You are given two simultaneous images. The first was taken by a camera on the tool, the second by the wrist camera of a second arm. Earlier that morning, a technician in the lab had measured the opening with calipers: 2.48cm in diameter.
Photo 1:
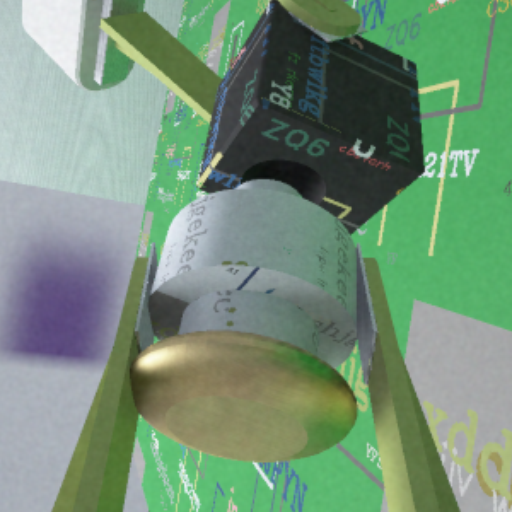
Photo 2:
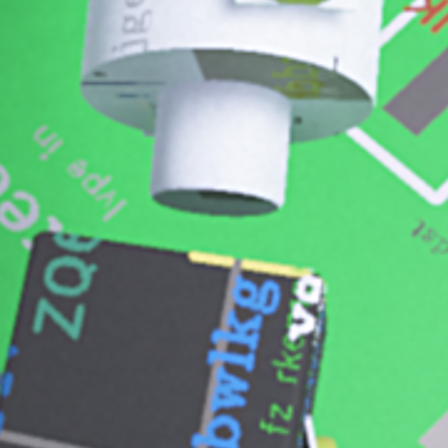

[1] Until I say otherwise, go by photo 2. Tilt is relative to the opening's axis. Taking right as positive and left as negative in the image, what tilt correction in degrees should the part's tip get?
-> -6°

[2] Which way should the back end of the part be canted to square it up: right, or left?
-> It should be canted right.

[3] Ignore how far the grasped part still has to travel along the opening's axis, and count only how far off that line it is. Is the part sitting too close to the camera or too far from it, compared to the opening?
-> Too close

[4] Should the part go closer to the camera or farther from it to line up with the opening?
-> Farther

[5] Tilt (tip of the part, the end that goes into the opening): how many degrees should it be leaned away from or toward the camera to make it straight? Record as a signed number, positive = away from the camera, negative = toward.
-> -2°

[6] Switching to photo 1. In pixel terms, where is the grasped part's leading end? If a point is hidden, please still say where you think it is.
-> (267, 206)

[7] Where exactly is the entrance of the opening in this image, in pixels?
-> (282, 188)

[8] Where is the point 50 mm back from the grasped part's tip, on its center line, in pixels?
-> (243, 377)

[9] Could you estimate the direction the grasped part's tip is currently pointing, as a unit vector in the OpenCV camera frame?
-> [0.14, -0.69, 0.71]

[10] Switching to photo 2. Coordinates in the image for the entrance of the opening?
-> (229, 282)

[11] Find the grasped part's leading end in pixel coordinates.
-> (215, 203)

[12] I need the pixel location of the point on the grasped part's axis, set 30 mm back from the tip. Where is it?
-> (231, 26)

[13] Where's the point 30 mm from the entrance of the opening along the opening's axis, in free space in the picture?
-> (261, 111)

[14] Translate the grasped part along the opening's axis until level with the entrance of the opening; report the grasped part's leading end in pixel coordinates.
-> (201, 272)

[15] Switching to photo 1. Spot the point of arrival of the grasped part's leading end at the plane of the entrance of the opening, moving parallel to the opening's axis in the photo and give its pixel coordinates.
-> (271, 173)
